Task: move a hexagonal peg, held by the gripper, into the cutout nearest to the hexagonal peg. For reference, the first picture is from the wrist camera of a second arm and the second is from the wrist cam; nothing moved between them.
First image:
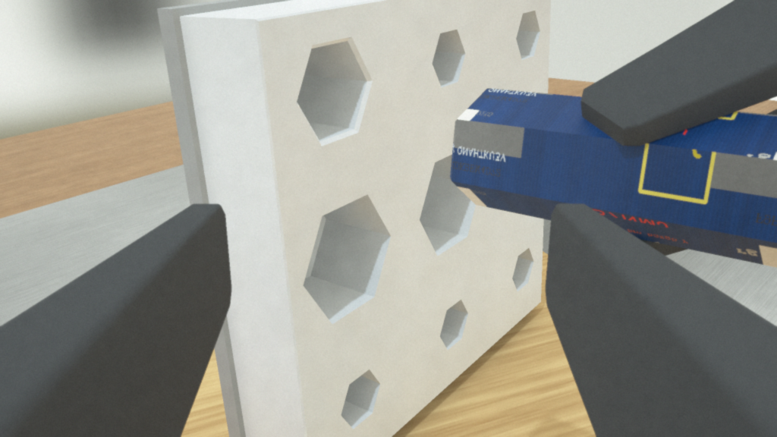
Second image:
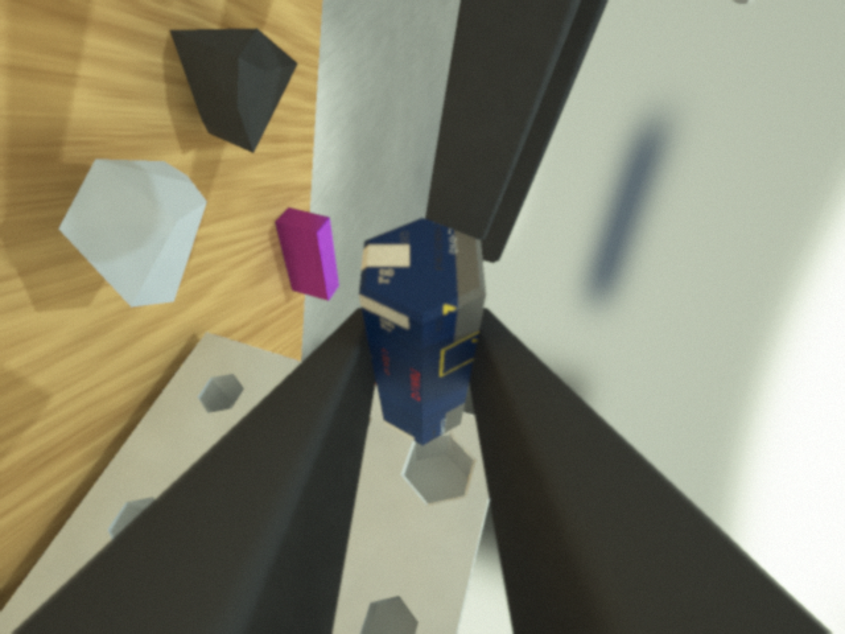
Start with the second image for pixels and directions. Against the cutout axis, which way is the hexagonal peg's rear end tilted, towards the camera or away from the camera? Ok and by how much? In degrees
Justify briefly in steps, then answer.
If it were straight, the hexagonal peg would be seen about 23° from end-on
It's seen about 23° from end-on
Its rear end leans 23 - 23 = 0°
Answer: 0 deg

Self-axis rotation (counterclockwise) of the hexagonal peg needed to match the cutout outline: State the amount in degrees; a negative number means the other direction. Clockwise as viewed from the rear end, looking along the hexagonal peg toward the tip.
-19

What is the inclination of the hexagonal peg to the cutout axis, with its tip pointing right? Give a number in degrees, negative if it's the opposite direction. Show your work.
Tip at [422, 405]
50 mm back along its center line: [422, 310]
If it were straight, that would be at [422, 310]
The difference has a component of 0.0 px right
At about 4.69 px/mm, that's 0.0 / 4.69 = 0.0 mm
Its rear end leans asin(0.0 / 50) = 0° that way
Answer: 0

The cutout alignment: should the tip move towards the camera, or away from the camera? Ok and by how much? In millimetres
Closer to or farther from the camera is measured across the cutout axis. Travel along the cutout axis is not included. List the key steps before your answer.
The second image: tip at [422, 405], cutout at [439, 466]
The first image: tip at [476, 146], cutout at [336, 91]
Let g be the gap along the axis, d the offset away from the second image's camera, and s the offset to the right in the second image
s ≈ -6.7 mm
In the second image it looks 17.2 mm out along the axis: 0.27 g + 0.96 d + 0.07 s = 17.2
In the first image it looks 32.4 mm out along the axis: 0.75 g - 0.57 d - 0.34 s = 32.4
Solving: g = 44.6 mm, d = 5.9 mm
Answer: towards, 5.9 mm

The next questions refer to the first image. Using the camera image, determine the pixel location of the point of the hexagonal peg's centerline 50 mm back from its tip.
[713, 182]

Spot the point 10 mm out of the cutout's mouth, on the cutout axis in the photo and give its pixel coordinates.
[366, 94]

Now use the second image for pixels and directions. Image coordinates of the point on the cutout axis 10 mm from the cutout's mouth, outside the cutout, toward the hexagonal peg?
[439, 458]

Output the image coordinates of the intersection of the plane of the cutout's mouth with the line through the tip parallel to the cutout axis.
[422, 451]

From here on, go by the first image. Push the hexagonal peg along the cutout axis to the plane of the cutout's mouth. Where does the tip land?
[329, 124]
